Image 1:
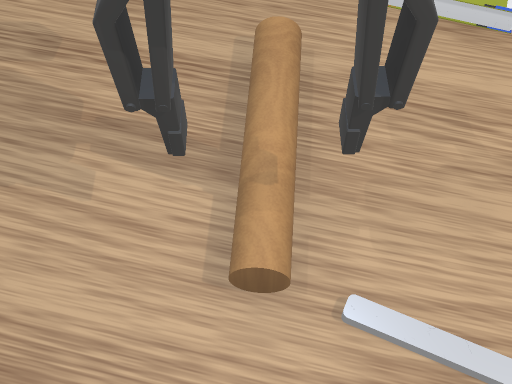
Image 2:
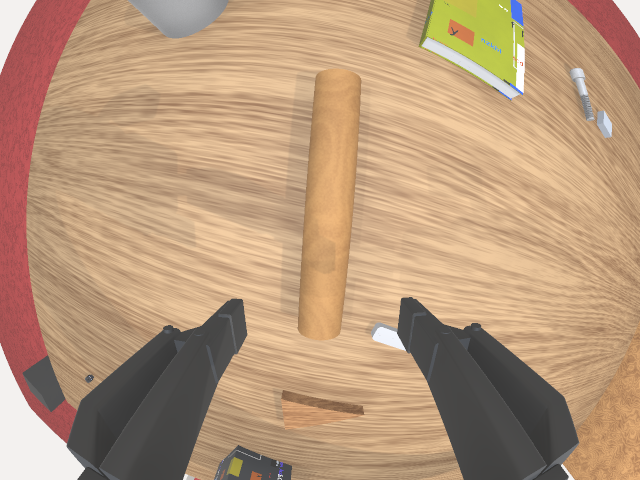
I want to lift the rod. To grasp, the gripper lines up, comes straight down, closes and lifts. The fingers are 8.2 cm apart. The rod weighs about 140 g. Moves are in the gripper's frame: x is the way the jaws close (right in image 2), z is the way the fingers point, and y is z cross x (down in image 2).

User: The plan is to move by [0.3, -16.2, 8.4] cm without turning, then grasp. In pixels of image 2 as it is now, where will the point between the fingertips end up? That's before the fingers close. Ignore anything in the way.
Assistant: [323, 83]

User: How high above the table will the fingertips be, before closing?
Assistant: 1.0 cm

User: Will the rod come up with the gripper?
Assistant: Yes.
